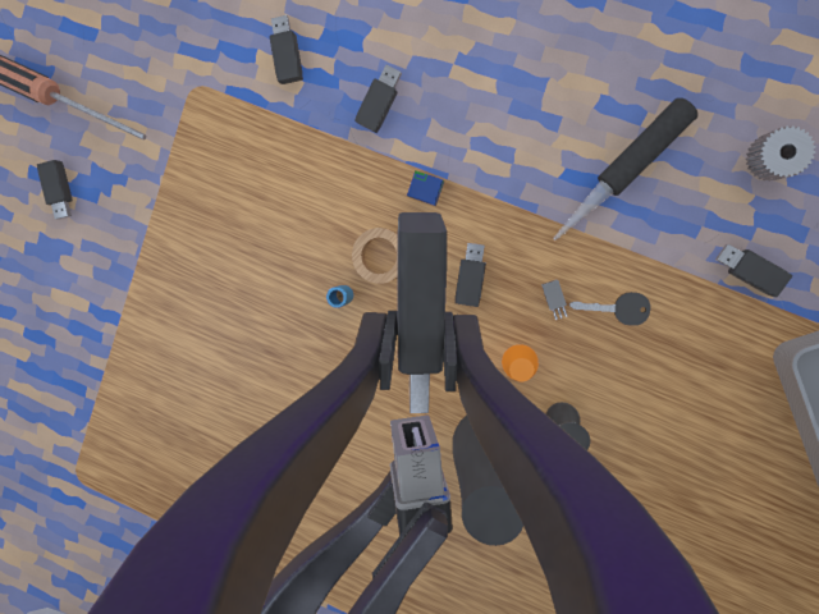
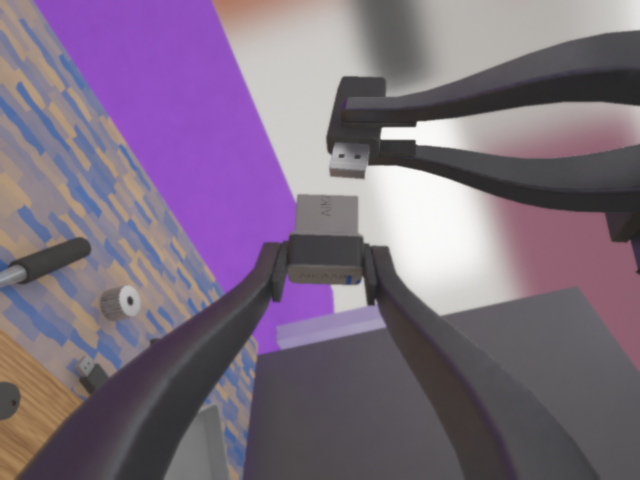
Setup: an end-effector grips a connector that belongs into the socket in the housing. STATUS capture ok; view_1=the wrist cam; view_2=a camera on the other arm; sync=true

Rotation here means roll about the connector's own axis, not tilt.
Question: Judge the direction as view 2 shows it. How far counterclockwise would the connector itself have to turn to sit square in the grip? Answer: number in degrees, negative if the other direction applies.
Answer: 4

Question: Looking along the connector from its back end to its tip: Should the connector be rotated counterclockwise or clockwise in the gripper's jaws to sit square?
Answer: clockwise

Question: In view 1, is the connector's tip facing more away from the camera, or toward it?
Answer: away

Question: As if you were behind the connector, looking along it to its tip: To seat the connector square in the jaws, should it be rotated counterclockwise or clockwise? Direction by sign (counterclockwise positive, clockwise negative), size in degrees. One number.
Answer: -4
